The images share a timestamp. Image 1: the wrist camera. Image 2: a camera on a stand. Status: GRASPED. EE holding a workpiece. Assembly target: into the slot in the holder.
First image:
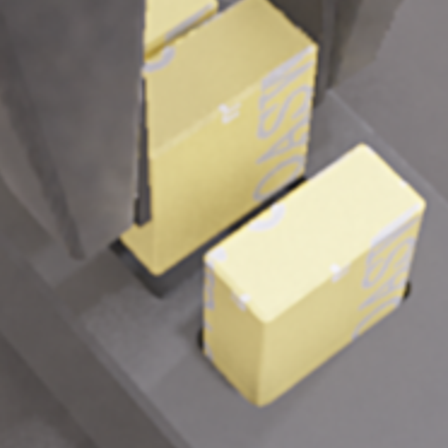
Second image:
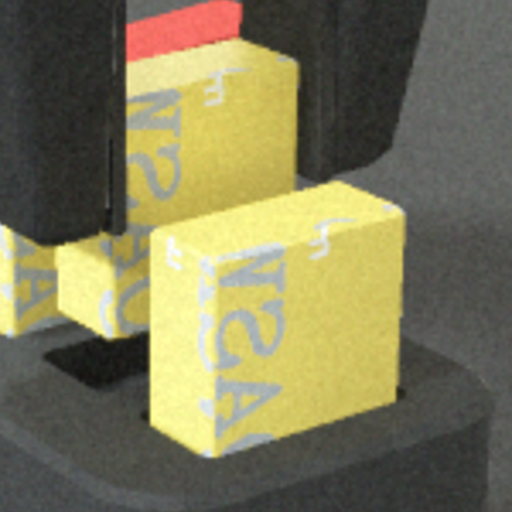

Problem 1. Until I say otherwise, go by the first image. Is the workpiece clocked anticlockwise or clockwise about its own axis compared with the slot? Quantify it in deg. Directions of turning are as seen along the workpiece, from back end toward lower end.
0 degrees

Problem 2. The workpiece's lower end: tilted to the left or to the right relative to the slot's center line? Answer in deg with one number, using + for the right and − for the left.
0

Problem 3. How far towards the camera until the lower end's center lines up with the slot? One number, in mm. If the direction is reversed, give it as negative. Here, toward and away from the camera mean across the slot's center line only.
-0.4
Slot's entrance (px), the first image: (209, 213)
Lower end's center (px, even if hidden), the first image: (204, 195)
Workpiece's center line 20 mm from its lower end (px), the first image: (206, 73)
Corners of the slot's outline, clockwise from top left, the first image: (97, 235), (255, 126), (320, 191), (161, 305)
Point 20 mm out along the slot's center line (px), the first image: (212, 97)
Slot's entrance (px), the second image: (168, 346)
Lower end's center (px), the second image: (175, 302)
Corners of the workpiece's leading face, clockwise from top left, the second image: (62, 312), (233, 265), (287, 292), (113, 341)
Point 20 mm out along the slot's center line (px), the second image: (169, 122)
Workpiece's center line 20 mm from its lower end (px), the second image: (176, 75)
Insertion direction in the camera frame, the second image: [0.05, 0.90, 0.42]
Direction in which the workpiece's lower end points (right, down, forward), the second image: [0.05, 0.90, 0.43]
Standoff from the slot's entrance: 3.9 mm
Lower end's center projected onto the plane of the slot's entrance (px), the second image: (175, 344)
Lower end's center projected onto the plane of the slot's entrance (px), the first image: (204, 216)
